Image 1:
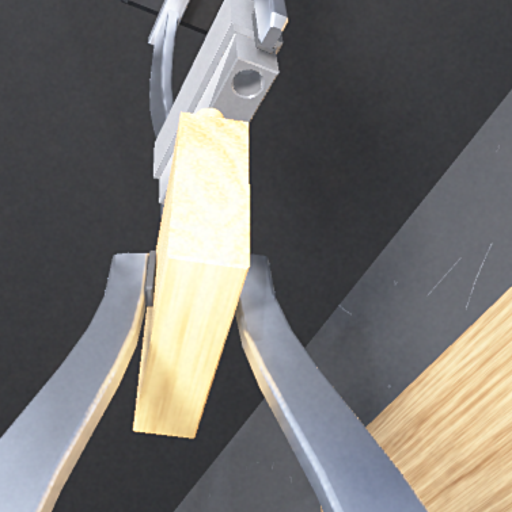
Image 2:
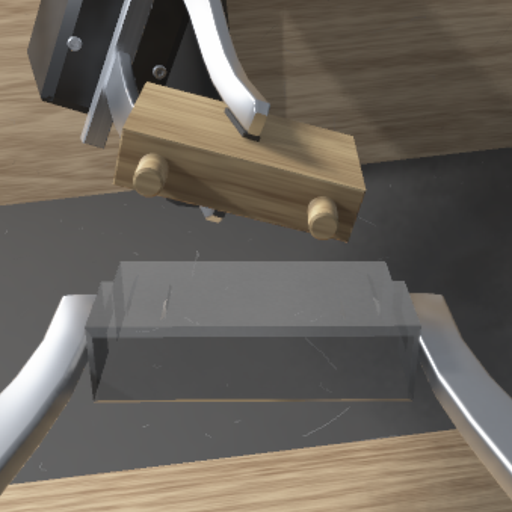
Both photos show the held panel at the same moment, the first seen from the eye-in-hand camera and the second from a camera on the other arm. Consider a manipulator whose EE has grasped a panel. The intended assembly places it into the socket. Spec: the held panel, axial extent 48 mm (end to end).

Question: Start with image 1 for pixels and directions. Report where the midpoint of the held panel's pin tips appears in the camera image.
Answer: (194, 187)
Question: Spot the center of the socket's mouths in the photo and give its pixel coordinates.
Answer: (214, 143)
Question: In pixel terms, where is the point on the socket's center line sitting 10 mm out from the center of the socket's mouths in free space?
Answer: (215, 168)
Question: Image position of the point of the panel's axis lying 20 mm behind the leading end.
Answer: (190, 251)
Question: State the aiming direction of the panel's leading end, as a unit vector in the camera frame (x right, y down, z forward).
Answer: [0.06, -0.74, 0.67]
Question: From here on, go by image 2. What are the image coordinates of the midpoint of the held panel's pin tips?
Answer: (237, 205)
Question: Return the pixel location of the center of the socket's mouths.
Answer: (253, 286)
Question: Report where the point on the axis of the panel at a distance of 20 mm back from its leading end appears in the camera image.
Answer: (241, 171)
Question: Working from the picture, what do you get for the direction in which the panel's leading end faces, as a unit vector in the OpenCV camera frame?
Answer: [-0.02, 0.53, -0.85]
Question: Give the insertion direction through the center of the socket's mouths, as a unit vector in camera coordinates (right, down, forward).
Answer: [0.01, 0.49, -0.87]
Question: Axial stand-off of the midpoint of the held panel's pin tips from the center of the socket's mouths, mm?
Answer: 24 mm
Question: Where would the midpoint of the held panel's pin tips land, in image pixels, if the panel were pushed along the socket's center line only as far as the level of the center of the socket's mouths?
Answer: (235, 251)
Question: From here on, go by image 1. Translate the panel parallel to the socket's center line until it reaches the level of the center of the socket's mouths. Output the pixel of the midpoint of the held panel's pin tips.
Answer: (193, 124)
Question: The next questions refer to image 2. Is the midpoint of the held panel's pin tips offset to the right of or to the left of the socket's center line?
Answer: Left
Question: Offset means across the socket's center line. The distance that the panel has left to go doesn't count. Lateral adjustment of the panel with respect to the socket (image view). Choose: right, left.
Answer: Right
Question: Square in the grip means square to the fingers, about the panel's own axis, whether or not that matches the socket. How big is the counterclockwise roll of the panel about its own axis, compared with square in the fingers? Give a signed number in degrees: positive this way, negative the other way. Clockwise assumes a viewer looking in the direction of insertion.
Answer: -9
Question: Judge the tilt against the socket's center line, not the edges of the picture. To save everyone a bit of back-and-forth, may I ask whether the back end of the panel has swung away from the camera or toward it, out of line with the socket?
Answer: Toward
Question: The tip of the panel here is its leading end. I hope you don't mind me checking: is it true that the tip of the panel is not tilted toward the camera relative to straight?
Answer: Yes
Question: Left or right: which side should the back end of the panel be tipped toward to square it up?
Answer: Left
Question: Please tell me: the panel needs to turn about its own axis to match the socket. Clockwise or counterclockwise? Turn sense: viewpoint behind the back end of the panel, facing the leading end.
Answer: Clockwise
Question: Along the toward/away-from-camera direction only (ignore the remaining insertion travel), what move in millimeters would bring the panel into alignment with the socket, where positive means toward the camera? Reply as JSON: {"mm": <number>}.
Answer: {"mm": -7}
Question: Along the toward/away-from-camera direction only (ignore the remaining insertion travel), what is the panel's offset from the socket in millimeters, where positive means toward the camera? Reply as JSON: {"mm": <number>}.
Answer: {"mm": 7}
